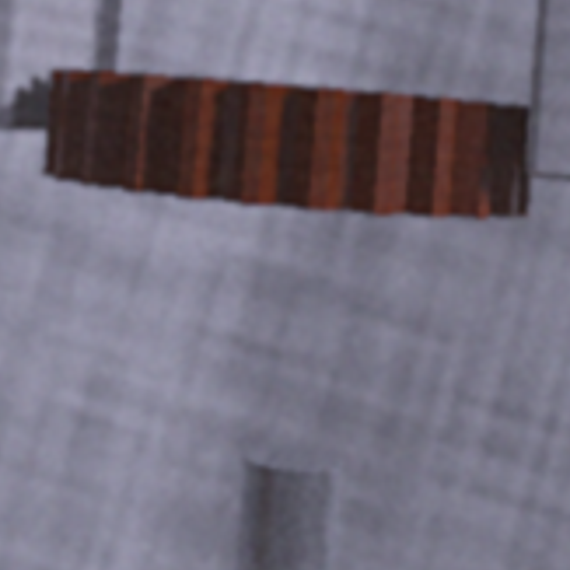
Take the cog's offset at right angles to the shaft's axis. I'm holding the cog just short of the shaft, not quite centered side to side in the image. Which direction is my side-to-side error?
Leftward.
